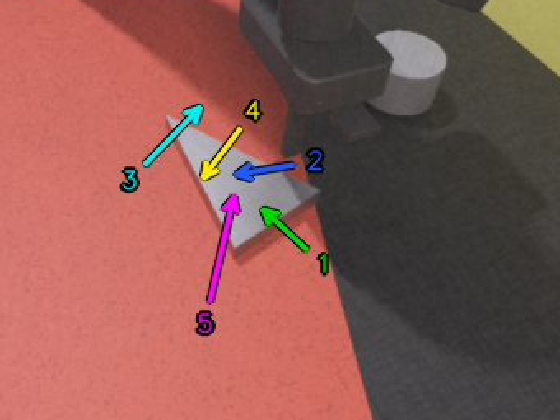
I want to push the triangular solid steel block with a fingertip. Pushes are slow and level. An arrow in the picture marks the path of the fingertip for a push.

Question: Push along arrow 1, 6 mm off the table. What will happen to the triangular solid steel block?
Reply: It slides along with almost no turn.
